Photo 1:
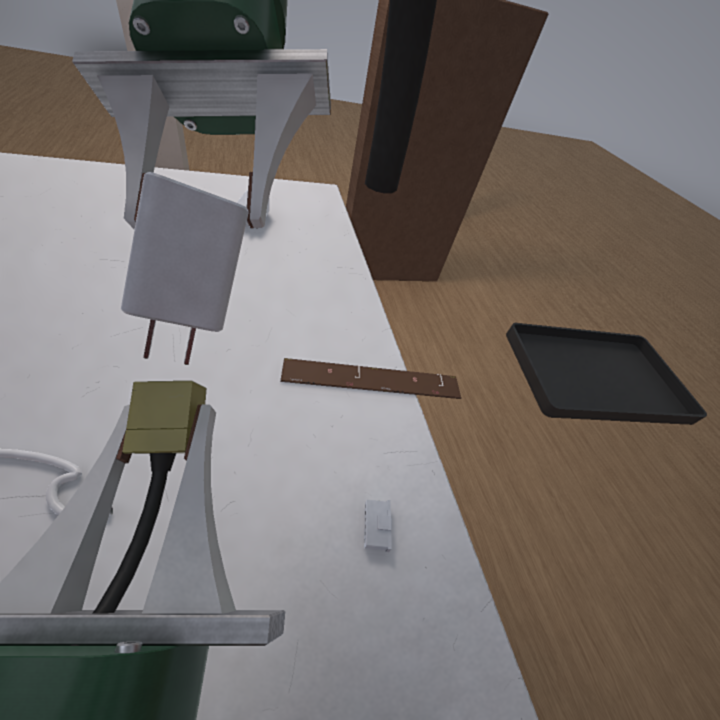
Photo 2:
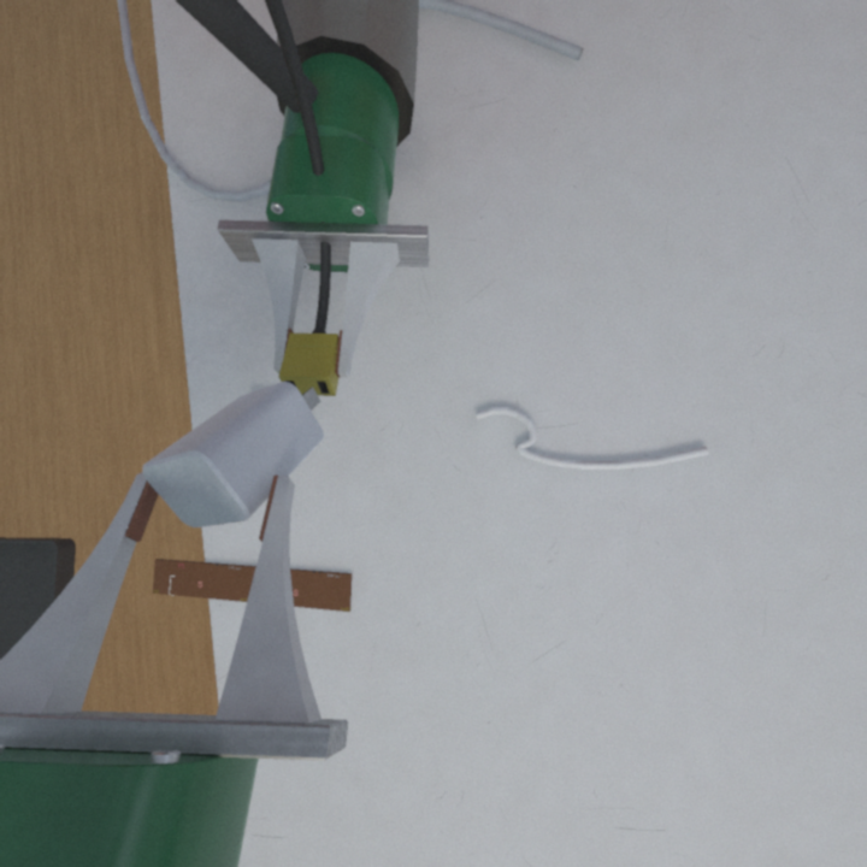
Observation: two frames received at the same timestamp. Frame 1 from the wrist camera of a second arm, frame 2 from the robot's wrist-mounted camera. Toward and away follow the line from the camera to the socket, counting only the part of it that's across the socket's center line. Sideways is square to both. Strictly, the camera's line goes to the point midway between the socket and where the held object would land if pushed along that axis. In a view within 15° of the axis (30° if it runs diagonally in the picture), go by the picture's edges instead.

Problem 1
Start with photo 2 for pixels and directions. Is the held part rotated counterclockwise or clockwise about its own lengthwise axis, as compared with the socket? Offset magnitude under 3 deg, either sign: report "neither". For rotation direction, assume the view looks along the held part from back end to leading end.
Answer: counterclockwise
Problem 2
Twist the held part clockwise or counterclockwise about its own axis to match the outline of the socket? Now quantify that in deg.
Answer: clockwise, 29 deg
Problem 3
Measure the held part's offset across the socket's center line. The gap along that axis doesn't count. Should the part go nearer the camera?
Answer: No
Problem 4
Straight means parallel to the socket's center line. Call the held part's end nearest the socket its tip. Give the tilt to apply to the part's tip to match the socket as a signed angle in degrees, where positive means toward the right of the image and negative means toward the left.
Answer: -24°
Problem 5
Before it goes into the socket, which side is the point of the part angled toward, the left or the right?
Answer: It's angled toward the right.
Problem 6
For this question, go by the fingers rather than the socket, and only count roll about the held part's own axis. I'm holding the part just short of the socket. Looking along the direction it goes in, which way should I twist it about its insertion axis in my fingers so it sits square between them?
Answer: Clockwise
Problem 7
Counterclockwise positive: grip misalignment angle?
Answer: +25°
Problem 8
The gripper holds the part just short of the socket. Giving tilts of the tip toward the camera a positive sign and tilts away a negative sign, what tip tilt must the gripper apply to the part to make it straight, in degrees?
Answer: +17°
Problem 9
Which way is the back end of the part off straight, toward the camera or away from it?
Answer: Toward the camera, by 17°.
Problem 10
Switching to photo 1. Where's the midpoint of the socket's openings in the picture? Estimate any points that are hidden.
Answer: (171, 384)
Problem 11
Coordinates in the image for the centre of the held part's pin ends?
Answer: (166, 359)
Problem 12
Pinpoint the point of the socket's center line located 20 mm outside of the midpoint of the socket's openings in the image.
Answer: (178, 332)
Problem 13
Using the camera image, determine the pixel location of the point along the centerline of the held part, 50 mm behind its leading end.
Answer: (194, 218)
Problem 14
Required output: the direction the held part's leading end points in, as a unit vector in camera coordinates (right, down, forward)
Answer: [-0.27, 0.95, 0.14]
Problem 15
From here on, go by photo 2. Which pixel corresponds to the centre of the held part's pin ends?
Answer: (303, 398)
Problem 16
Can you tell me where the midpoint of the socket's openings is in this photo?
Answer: (307, 387)
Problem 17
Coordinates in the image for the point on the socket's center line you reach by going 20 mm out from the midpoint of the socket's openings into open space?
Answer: (298, 429)
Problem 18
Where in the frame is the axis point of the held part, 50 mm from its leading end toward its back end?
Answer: (212, 477)
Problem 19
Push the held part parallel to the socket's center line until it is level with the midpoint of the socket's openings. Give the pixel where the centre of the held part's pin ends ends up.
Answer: (307, 381)
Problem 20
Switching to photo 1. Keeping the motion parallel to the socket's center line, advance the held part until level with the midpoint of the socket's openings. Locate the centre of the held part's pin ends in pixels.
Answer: (163, 382)
